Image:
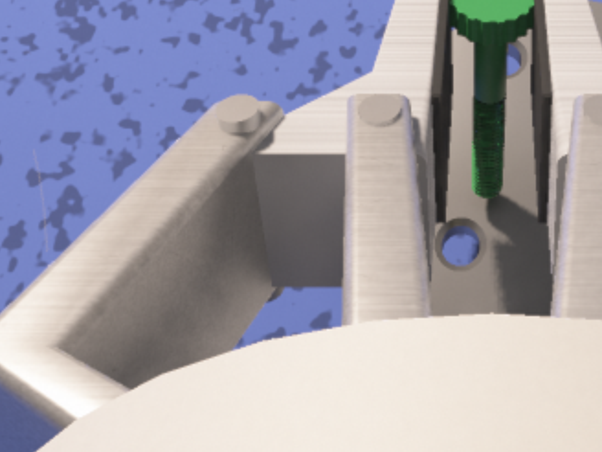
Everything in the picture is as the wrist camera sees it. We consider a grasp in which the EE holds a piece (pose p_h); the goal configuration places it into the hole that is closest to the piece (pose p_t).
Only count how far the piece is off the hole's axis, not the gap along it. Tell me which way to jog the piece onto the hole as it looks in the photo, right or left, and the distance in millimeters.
Left, 4.1 millimeters
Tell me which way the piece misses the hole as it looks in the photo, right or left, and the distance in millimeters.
Right, 4.1 millimeters
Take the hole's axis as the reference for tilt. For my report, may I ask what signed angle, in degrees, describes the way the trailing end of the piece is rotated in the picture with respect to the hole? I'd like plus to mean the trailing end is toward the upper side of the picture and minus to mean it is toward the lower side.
+24°
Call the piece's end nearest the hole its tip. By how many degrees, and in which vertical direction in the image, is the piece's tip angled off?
24° down
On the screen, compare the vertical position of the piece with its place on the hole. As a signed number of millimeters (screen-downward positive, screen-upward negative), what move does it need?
+7.9 mm
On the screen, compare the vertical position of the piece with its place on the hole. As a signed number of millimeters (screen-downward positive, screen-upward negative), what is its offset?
-7.9 mm
